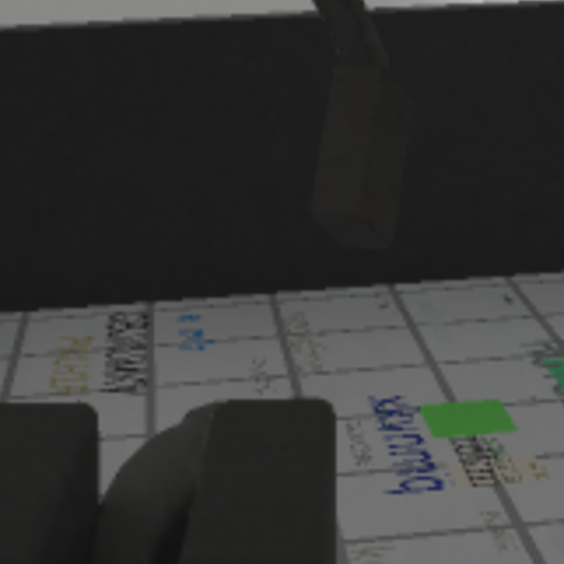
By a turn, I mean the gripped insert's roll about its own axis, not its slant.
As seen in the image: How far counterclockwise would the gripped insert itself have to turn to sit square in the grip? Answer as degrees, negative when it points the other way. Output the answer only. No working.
-16.8
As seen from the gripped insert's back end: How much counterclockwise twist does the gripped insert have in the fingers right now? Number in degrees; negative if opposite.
16.8
